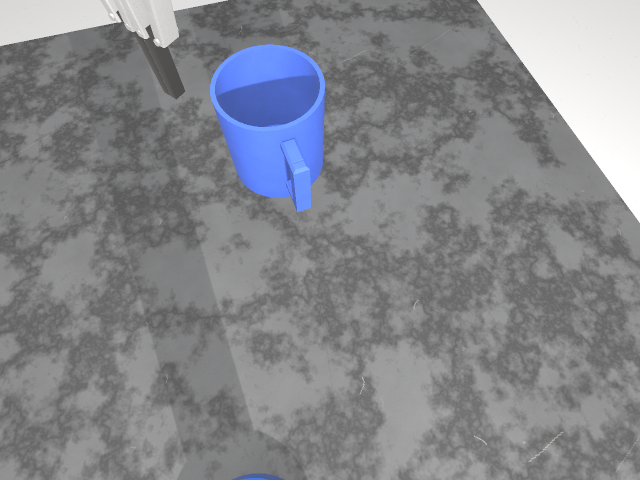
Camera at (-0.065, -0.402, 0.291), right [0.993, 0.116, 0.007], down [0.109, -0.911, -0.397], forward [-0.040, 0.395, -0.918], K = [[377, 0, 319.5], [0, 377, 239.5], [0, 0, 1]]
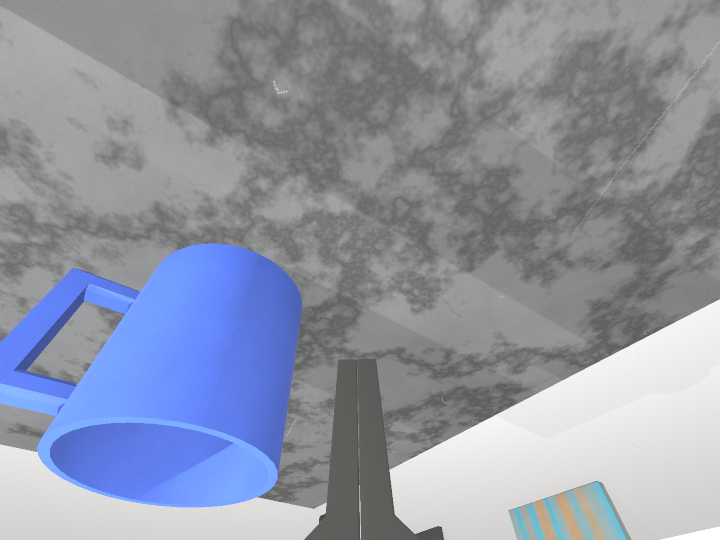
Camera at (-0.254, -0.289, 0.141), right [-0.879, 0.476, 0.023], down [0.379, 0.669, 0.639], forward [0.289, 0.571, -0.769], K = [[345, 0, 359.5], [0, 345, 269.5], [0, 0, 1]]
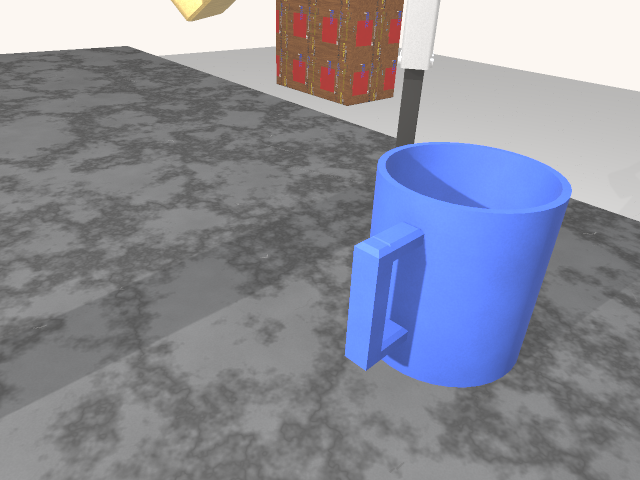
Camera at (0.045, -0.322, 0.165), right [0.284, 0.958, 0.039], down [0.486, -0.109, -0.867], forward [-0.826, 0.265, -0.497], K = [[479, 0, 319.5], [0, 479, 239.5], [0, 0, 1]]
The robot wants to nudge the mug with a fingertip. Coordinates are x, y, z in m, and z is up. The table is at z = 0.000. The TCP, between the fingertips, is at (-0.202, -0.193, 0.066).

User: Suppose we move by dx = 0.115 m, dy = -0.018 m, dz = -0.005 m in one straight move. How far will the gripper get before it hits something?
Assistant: About 0.028 m

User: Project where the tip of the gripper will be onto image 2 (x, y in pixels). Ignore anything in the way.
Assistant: (110, 413)

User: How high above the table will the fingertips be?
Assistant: 0.061 m
